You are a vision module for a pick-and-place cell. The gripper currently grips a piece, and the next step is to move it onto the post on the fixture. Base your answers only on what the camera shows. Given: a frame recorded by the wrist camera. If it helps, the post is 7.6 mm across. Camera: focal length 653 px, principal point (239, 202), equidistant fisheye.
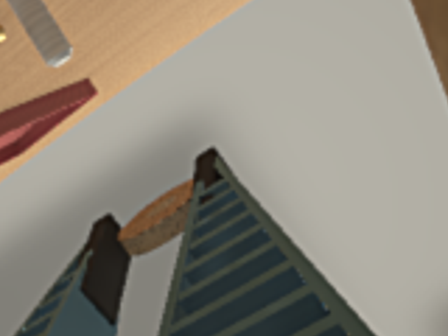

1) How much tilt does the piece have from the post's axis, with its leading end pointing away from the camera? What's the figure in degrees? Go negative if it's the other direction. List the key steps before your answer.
If it were straight, the piece would be seen about 94° from end-on
It's seen about 101° from end-on
Its back end leans 101 - 94 = 7° away from the camera, so its leading end points towards the camera
Answer: -7

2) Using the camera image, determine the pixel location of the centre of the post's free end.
(62, 61)

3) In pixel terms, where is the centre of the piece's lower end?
(161, 206)

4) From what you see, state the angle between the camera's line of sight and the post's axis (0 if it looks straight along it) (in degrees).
79

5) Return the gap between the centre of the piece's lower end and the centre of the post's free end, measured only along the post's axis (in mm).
42.5

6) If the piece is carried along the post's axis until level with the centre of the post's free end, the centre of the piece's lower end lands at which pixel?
(64, 57)
